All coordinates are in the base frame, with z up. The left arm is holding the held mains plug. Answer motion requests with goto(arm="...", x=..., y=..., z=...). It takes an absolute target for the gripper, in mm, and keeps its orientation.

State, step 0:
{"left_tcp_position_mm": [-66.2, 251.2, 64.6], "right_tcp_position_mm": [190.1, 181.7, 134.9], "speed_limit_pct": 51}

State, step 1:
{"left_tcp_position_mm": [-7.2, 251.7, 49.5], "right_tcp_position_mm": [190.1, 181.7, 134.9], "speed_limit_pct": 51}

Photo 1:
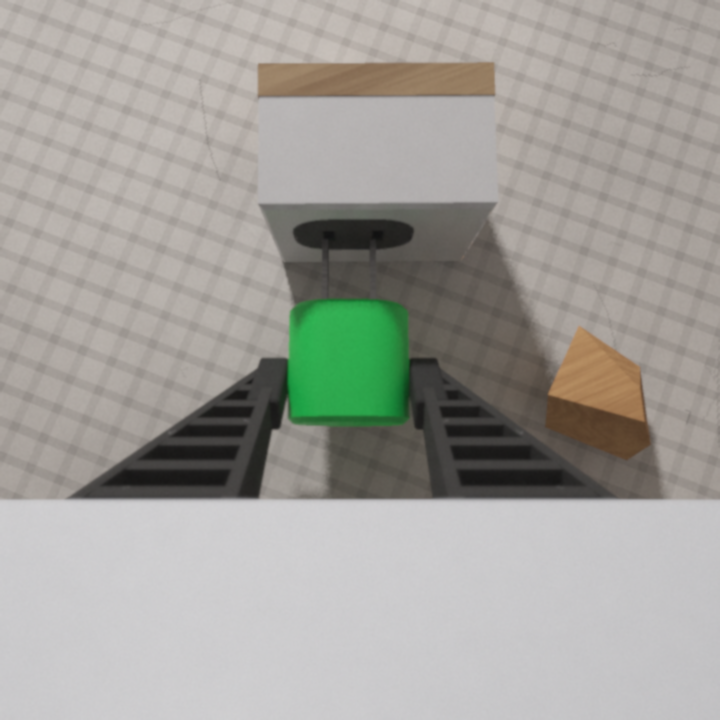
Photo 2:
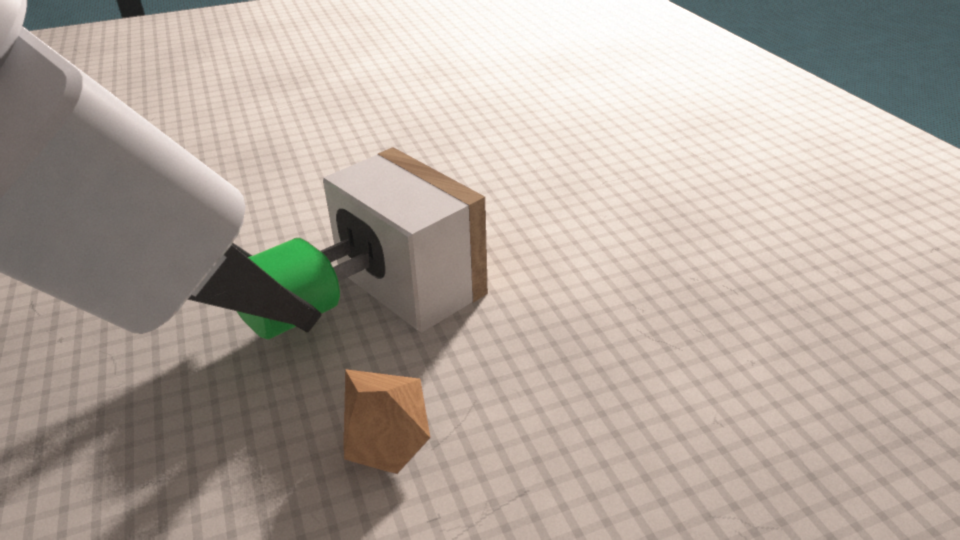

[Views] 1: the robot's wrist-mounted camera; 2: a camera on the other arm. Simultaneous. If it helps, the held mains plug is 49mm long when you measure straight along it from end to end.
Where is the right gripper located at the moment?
[190.1, 181.7, 134.9]
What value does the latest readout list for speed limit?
51%
